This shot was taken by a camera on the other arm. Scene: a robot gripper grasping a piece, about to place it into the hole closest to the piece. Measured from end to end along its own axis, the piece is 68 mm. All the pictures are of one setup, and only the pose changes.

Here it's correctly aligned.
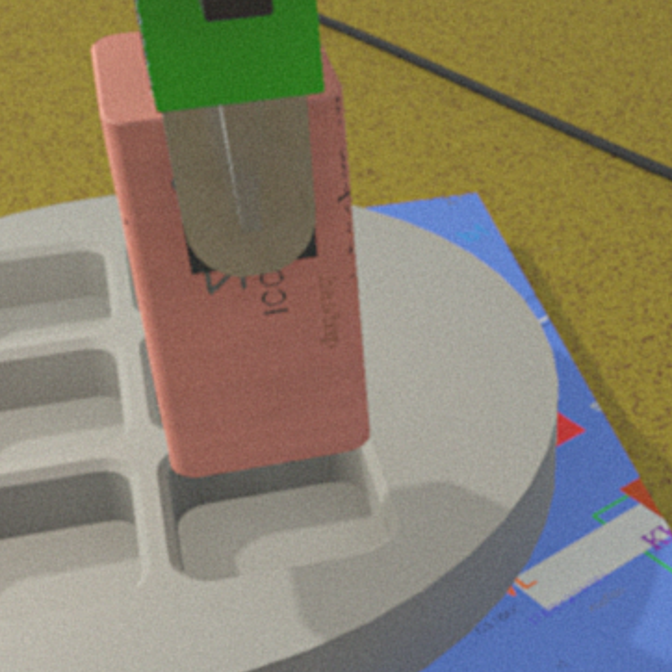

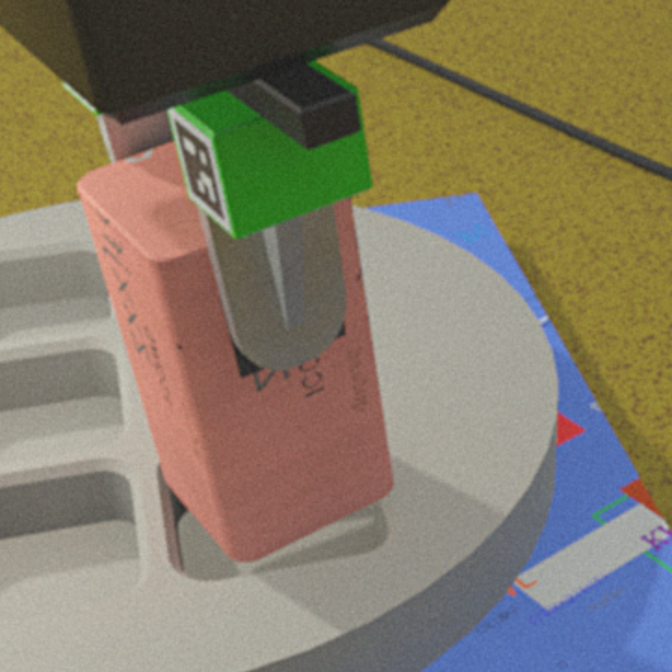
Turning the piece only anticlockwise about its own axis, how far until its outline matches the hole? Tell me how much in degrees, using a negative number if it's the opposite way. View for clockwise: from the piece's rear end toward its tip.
-20
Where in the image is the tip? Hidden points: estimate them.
[278, 480]
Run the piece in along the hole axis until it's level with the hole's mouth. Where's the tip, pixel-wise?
[279, 486]
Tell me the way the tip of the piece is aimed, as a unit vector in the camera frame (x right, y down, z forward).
[0.07, 0.73, 0.68]

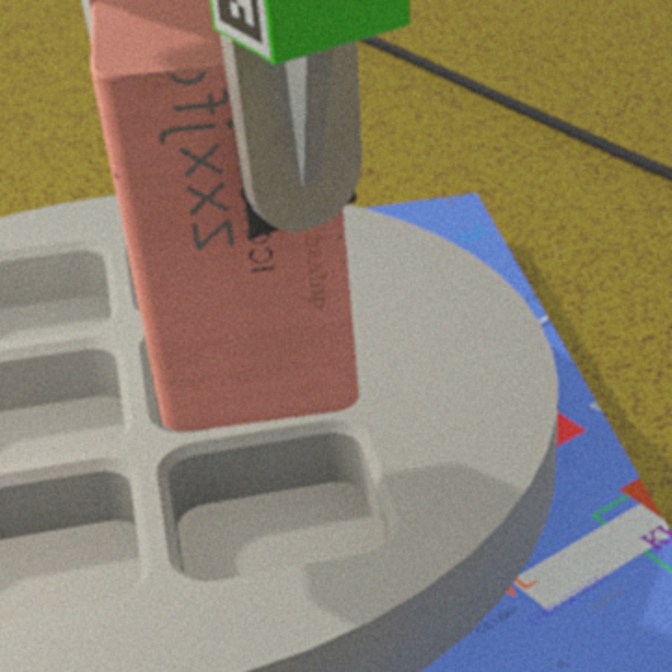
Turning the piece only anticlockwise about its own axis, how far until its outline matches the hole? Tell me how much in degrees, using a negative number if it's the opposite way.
3
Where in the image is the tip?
[255, 368]
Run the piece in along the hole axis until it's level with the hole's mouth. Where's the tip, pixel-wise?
[270, 468]
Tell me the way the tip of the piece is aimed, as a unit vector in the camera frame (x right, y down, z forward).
[0.02, 0.76, 0.65]

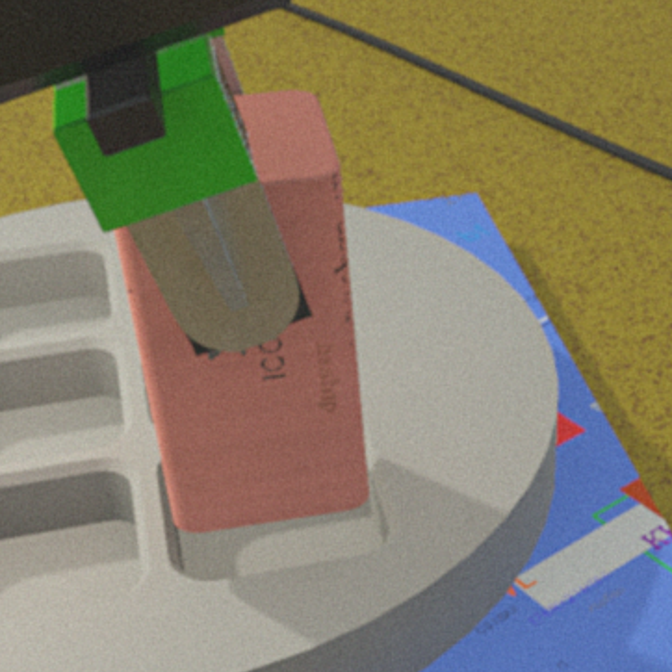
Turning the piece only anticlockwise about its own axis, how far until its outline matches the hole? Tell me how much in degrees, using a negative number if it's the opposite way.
2
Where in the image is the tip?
[265, 465]
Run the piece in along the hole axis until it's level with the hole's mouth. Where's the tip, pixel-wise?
[271, 501]
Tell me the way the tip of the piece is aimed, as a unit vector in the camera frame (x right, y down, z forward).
[0.02, 0.77, 0.63]

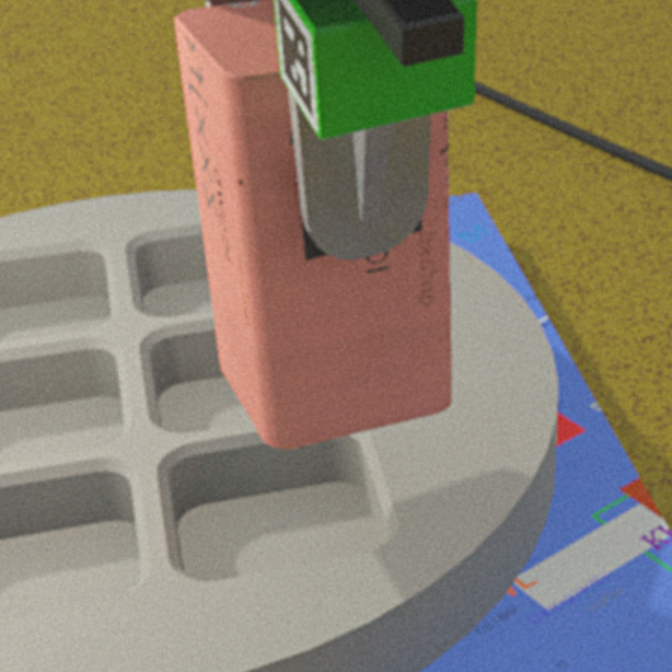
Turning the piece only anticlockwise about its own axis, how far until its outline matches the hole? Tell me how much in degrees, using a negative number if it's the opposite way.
-9
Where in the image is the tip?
[334, 384]
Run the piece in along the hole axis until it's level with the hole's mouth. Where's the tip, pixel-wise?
[344, 483]
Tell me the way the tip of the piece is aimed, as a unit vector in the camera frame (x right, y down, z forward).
[0.00, 0.80, 0.60]

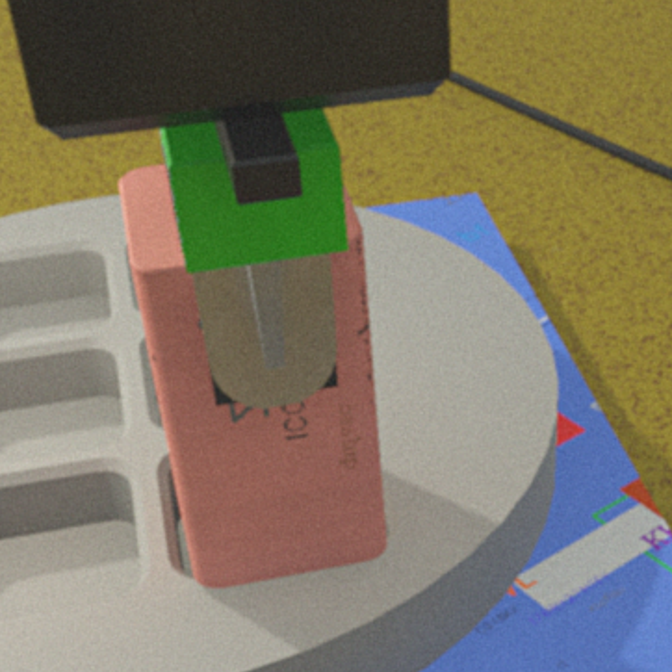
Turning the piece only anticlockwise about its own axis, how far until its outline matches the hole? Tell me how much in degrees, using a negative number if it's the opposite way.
0
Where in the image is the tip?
[281, 515]
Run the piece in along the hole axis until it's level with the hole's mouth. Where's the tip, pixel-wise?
[281, 519]
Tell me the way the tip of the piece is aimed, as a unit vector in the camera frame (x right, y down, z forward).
[0.02, 0.76, 0.65]
